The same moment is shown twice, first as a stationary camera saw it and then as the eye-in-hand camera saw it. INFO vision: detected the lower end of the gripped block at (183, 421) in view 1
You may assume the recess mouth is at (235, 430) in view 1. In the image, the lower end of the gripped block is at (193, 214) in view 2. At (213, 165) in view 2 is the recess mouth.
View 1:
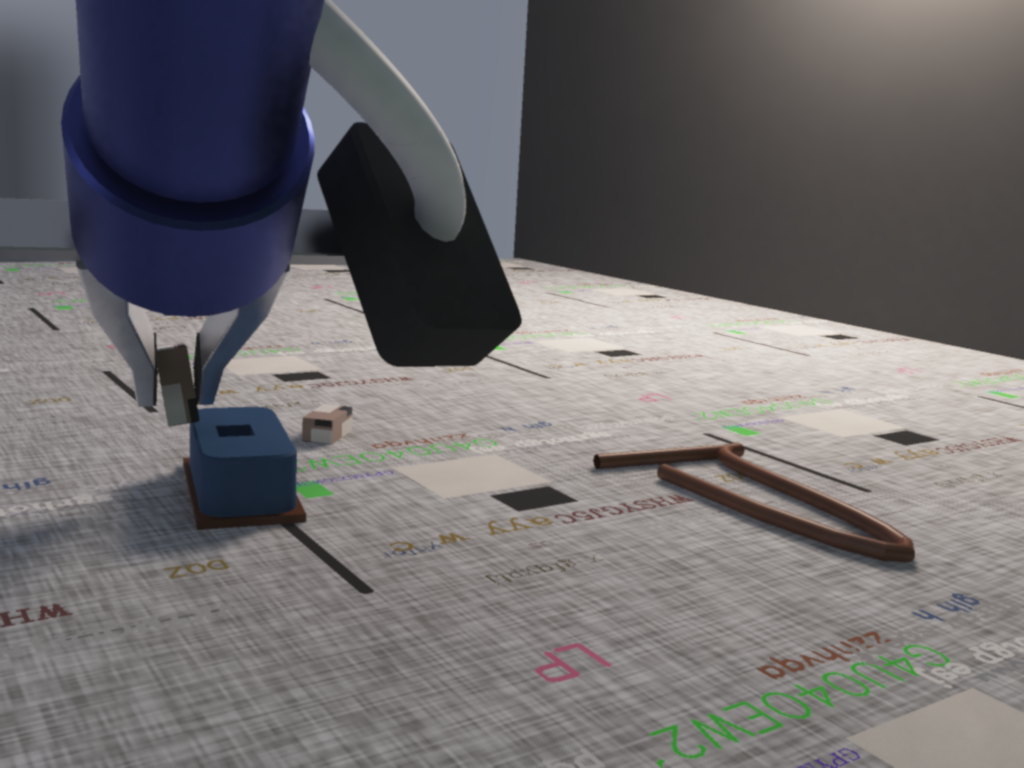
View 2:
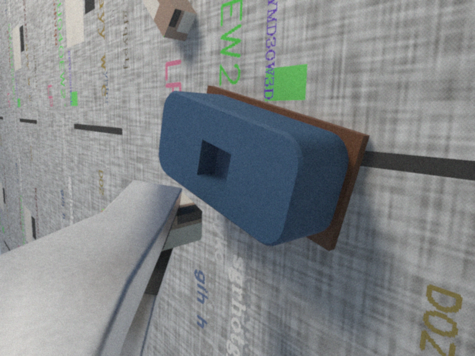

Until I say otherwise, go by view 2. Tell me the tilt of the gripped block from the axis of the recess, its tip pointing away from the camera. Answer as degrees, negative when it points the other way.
-10
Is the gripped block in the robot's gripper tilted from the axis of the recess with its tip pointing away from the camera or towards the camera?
Towards
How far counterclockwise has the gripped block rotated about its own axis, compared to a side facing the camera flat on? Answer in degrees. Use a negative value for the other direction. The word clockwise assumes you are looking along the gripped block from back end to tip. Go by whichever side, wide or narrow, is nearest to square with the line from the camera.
-33
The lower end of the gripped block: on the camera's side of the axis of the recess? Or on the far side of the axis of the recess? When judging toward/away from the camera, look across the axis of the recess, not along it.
Far side
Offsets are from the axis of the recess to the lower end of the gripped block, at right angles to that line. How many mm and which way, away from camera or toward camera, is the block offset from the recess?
9.6 mm away from the camera.
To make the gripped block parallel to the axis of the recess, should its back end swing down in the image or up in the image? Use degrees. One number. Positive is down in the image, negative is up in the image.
-4
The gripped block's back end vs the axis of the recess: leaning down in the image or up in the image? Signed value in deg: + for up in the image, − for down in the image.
-4
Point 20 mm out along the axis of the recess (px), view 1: (234, 377)
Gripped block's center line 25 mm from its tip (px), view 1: (171, 354)
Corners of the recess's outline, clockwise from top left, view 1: (215, 425), (250, 424), (255, 435), (219, 437)
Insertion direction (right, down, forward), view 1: [-0.06, 0.97, 0.21]
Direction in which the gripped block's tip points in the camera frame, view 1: [0.12, 0.98, 0.15]
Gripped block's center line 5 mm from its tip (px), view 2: (179, 218)
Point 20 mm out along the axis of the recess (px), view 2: (157, 169)
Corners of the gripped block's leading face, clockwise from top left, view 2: (185, 194), (202, 210), (201, 236), (185, 218)
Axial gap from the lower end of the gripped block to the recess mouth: 3.6 mm
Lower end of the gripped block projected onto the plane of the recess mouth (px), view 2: (202, 213)
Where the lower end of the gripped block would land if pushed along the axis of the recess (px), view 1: (183, 431)
